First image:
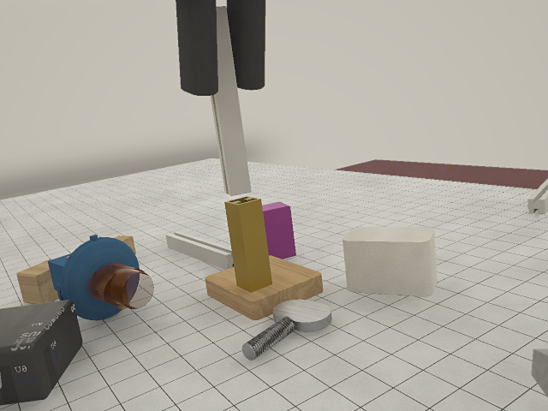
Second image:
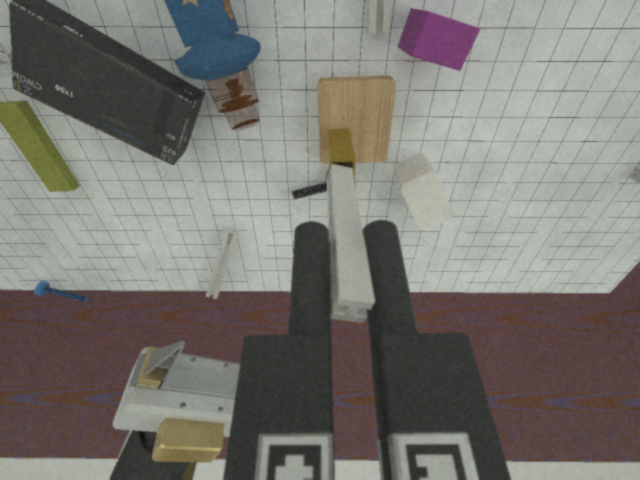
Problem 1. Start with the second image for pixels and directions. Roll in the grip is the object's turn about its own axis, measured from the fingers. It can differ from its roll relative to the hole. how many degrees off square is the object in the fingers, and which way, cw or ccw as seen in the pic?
14° cw
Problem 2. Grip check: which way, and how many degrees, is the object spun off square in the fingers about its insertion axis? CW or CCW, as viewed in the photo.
CW 14°
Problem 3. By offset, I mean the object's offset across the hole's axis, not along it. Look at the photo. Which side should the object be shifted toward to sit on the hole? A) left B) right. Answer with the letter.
B
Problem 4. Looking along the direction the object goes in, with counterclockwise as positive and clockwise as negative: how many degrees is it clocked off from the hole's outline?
-14°
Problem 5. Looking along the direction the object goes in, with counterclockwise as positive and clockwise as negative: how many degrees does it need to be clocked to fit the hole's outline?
14°
